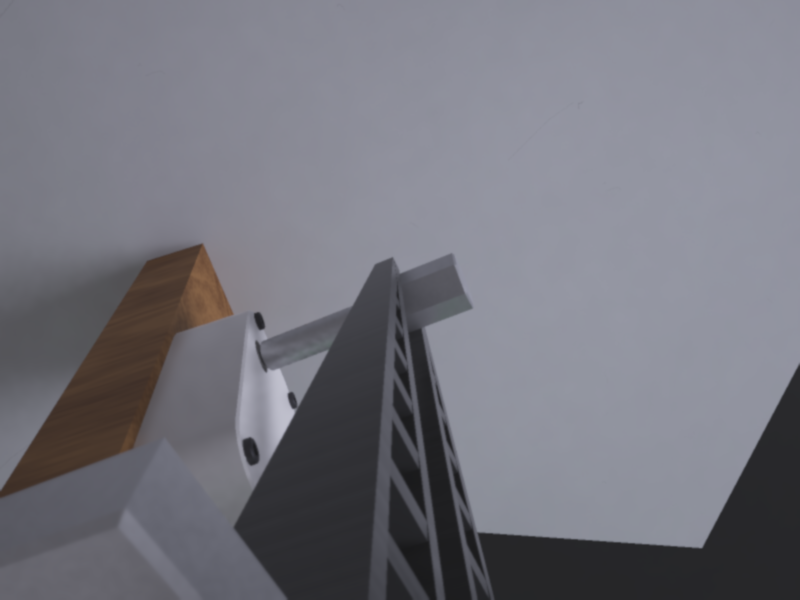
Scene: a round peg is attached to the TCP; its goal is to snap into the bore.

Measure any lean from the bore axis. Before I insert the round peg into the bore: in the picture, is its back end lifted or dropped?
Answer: Lifted
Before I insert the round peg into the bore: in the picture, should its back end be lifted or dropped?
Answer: Dropped
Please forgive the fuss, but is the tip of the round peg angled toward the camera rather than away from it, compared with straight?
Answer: No
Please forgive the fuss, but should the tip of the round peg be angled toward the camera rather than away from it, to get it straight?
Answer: Yes
